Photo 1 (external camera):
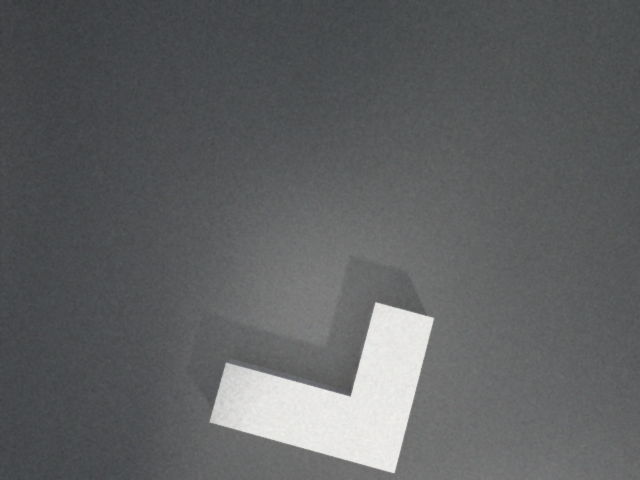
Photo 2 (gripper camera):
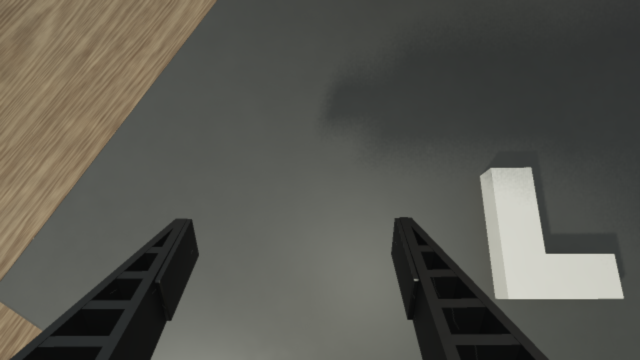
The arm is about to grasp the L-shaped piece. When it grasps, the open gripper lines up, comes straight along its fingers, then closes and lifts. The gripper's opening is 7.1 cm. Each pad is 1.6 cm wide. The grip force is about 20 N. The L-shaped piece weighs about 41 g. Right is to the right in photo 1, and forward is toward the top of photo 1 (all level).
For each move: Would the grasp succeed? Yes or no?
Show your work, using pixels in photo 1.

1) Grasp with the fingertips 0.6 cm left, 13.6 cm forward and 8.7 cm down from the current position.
Open fingertips: (226, 467) and (273, 294)
Their height above the table: 1.0 cm
Way in: clear.
The fingers overlap it by 1.7 cm from their tips.
Width at the pads: 2.5 cm
Once gripped, the pads press on it head-on.
Weight: about 41 g
Center of mass: (337, 394)
The pads can hold that.
Answer: Yes
